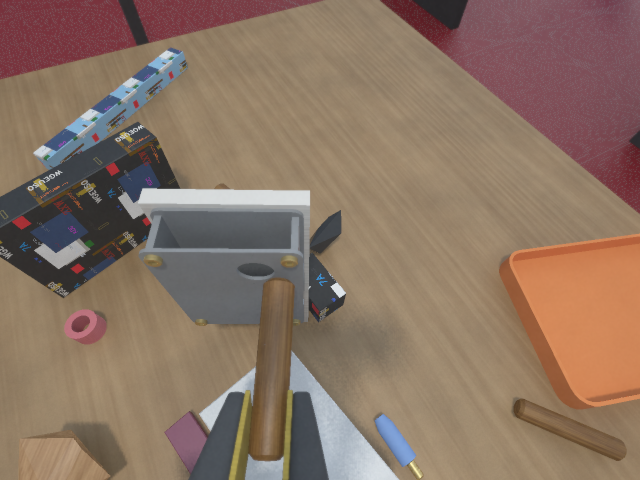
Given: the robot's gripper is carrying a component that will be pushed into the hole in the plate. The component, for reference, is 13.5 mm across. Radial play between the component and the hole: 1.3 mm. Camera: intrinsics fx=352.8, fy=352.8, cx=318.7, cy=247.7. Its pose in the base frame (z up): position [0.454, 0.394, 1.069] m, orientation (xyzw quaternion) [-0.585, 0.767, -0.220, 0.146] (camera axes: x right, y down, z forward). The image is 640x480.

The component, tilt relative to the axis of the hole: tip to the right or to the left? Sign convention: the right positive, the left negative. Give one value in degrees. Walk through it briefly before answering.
Tip at (279, 281)
50 mm back along its center line: (270, 409)
If it were straight, that would be at (272, 408)
The difference has a component of 1.9 px to the left
At about 2.77 px/mm, that's 1.9 / 2.77 = 0.7 mm
Its back end leans asin(0.7 / 50) = 1° that way, so its tip points to the right
Final answer: 1
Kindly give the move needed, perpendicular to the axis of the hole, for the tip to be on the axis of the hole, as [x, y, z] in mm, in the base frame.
[2.6, 9.7, 2.7]
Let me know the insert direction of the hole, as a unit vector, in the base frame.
[0.96, -0.26, 0.00]
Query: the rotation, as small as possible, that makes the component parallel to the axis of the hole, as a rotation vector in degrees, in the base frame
[2, 6, 2]
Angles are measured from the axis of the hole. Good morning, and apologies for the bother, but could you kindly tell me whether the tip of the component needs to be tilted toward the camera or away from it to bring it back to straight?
Away
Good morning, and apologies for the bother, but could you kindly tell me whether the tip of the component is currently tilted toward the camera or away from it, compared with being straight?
Toward
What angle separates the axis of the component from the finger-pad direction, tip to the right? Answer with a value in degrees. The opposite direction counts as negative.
2
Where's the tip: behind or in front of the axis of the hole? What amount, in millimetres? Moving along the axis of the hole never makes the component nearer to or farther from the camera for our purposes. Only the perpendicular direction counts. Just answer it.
1.4 mm behind
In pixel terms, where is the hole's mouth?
(255, 271)
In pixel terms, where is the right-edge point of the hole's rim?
(274, 273)
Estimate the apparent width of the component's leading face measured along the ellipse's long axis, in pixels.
22
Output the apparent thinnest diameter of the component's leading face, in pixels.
7
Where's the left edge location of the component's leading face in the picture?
(268, 280)
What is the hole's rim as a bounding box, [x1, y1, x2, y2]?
[236, 263, 274, 279]
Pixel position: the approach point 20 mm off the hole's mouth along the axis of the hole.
(251, 316)
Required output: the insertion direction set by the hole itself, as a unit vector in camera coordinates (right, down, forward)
[-0.01, -0.86, 0.51]
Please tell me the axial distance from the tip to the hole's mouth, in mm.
3.1
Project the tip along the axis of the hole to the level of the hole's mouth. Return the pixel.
(279, 274)
